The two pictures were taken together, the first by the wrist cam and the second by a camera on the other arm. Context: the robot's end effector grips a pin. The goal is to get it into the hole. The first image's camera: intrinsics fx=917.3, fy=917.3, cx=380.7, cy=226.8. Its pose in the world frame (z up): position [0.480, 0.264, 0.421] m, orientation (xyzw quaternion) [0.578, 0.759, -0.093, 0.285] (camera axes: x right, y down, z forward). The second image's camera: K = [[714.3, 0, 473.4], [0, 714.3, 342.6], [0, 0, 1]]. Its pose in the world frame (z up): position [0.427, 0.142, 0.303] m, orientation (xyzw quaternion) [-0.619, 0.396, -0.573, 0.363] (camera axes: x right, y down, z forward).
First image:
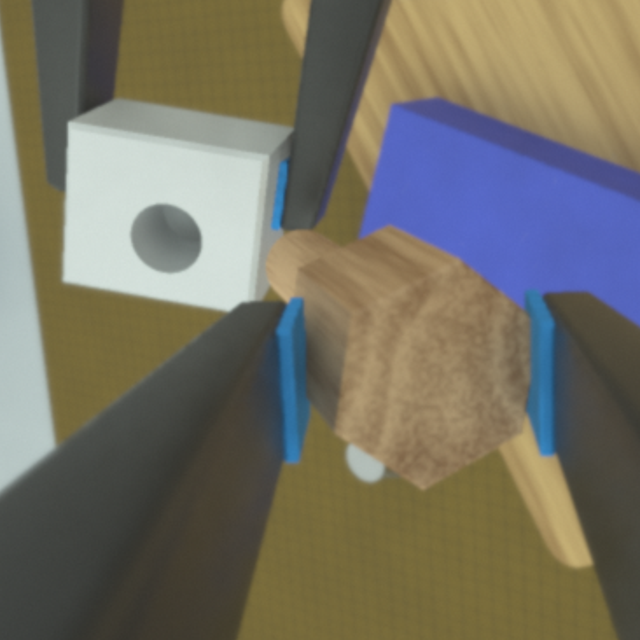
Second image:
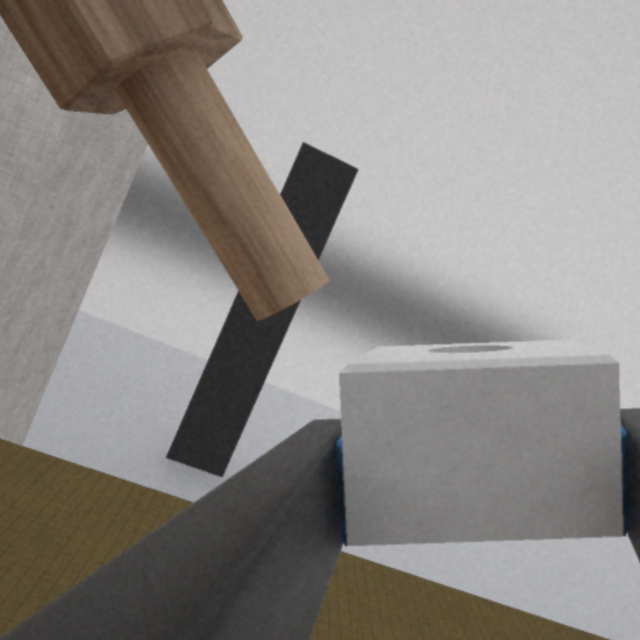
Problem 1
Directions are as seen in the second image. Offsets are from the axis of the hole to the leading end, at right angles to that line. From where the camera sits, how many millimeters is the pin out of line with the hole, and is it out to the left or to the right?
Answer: 29.5 mm, to the left
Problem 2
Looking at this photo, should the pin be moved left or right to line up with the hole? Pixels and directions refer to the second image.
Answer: It should be moved right.
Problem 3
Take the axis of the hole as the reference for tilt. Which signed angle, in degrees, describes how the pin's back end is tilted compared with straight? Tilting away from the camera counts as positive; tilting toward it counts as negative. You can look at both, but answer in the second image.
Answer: -8.1°
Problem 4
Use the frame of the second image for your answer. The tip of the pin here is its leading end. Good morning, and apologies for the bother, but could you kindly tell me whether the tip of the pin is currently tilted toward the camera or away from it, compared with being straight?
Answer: Away
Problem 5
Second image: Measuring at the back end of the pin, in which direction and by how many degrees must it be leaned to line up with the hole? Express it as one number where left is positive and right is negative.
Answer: -26.4°
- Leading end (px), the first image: (301, 265)
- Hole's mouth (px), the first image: (166, 238)
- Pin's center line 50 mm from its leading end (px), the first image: (398, 341)
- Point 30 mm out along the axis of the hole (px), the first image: (109, 295)
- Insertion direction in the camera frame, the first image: [0.11, -0.31, 0.94]
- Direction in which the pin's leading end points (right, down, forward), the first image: [-0.35, -0.18, 0.92]
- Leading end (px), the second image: (293, 300)
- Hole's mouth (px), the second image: (470, 348)
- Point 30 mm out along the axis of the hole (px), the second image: (463, 173)
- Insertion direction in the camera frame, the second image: [0.04, 1.00, 0.07]
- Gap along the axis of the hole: 9.6 mm
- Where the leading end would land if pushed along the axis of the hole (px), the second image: (296, 356)
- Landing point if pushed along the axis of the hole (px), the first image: (310, 248)
